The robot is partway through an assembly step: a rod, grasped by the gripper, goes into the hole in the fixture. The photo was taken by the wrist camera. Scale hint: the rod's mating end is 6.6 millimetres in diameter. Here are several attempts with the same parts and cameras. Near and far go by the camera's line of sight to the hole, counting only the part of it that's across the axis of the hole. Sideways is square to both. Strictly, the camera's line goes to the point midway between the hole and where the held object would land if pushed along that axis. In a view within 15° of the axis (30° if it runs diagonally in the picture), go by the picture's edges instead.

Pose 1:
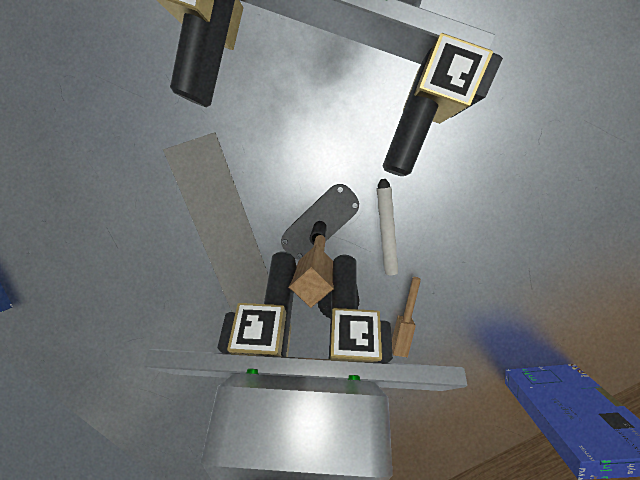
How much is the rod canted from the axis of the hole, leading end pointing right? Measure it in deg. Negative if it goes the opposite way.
0

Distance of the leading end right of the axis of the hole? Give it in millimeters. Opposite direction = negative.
+2

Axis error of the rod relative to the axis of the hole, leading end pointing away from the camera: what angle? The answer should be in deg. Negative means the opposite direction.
0

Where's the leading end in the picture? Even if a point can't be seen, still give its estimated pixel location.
(320, 239)

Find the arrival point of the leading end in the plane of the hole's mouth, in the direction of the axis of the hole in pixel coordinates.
(320, 239)

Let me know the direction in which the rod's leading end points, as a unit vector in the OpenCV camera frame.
[0.04, -0.27, 0.96]

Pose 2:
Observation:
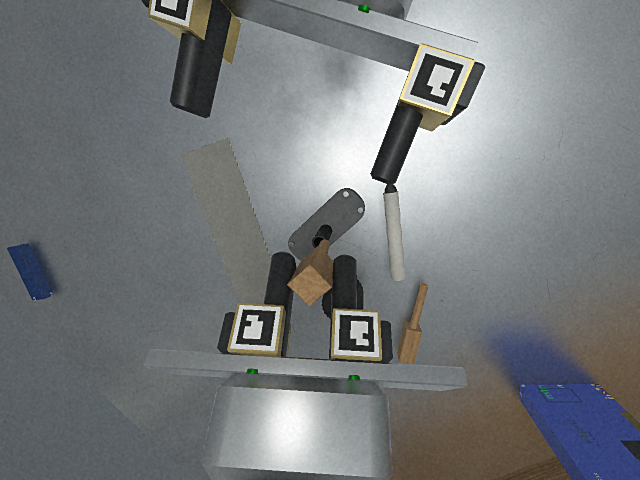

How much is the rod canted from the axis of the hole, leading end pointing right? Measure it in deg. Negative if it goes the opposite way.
-1

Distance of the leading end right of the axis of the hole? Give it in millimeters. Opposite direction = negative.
+4

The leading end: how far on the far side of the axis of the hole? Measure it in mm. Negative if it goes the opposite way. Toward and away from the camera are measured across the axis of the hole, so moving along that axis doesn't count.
-2

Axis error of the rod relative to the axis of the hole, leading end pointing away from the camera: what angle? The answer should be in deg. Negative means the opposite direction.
+4

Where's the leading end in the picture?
(324, 244)

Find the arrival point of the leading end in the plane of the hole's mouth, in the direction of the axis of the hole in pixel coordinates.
(325, 242)

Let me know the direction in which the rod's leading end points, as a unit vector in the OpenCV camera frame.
[0.09, -0.22, 0.97]

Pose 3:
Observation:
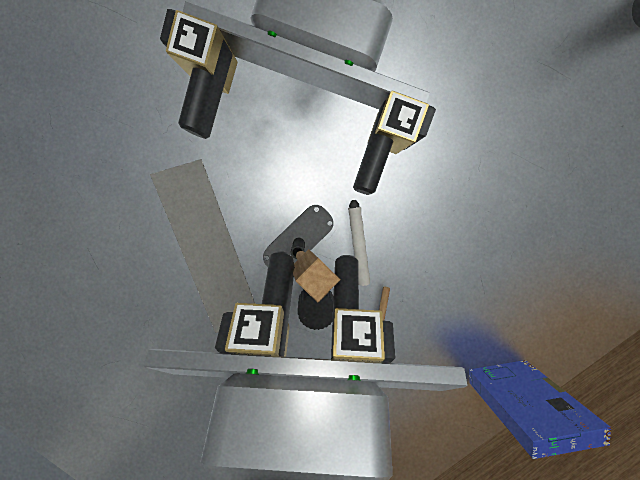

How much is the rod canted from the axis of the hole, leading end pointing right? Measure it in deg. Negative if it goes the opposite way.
-7

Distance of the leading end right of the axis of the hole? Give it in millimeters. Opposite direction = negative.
+3

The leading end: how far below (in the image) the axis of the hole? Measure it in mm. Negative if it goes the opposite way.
-3

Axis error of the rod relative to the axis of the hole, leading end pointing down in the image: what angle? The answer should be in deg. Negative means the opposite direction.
+6

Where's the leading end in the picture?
(301, 255)

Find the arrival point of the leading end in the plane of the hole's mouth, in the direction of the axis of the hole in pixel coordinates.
(301, 248)

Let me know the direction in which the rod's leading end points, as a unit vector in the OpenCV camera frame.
[-0.18, -0.08, 0.98]
